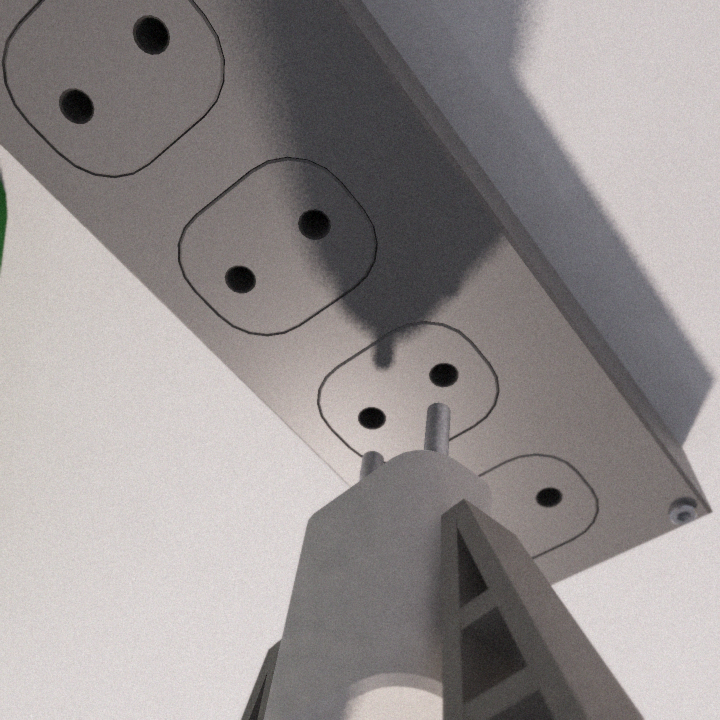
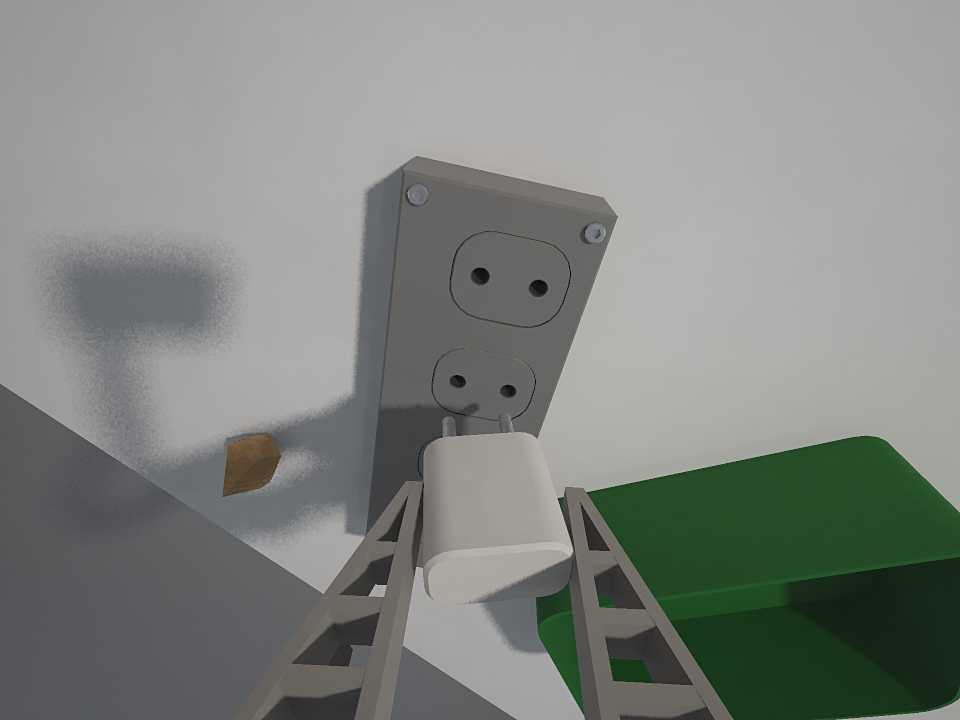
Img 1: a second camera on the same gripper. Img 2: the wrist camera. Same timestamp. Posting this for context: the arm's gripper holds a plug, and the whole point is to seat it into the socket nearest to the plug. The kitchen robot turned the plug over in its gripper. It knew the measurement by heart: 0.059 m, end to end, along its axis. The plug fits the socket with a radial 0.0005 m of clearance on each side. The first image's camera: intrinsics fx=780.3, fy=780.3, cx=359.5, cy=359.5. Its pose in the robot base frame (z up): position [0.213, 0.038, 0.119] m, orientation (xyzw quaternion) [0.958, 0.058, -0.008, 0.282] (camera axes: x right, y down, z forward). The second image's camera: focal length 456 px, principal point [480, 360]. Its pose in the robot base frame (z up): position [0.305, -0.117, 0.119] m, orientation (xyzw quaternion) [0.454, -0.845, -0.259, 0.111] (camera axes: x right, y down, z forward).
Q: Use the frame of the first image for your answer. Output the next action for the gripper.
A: Tilt the plug's tail end 5° right and 7° to the near side, pivoting on its leading end. Twist it 11° clockwise, as seen from its tail end. Move the plug 2.6 mm to the far side. Then guide it straight in.
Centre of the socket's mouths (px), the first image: [407, 397]
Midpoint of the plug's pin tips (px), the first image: [405, 433]
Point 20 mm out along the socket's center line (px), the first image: [407, 457]
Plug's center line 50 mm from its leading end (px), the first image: [377, 678]
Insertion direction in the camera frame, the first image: [0.05, -0.54, 0.84]
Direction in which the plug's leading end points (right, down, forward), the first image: [0.13, -0.64, 0.76]
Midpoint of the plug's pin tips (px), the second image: [476, 418]
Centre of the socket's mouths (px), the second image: [482, 386]
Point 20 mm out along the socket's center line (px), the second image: [480, 422]
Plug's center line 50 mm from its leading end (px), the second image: [495, 544]
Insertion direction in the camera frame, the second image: [0.05, -0.54, 0.84]
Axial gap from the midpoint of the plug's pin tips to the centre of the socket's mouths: 15.9 mm
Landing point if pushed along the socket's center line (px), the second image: [478, 391]
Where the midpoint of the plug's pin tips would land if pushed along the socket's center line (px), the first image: [405, 387]
